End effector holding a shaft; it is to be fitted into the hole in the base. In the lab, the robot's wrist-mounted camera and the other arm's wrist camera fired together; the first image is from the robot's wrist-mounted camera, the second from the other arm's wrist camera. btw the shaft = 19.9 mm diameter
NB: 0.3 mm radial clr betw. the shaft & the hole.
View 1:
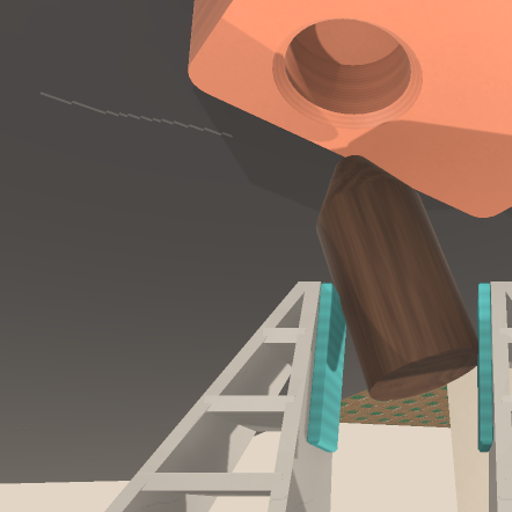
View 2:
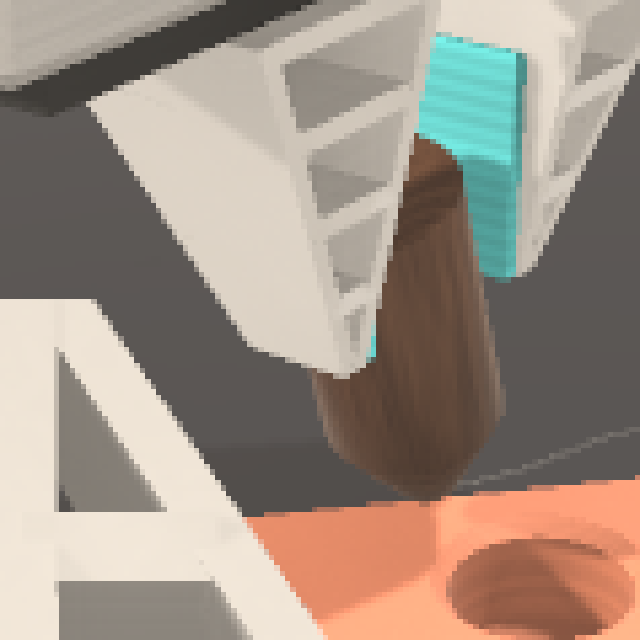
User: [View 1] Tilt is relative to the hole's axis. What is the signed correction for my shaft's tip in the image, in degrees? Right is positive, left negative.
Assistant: 15°

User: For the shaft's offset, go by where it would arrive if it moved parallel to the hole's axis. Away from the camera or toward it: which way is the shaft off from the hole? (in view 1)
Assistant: away

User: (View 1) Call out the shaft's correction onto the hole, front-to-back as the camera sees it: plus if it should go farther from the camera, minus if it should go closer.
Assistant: -17.1 mm

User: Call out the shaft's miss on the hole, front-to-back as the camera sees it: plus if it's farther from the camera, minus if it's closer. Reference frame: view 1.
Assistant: +17.1 mm

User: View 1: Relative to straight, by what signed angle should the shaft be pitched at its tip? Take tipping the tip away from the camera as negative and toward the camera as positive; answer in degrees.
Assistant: +4°

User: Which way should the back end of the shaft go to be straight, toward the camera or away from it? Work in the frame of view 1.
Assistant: Away from the camera, by 4°.
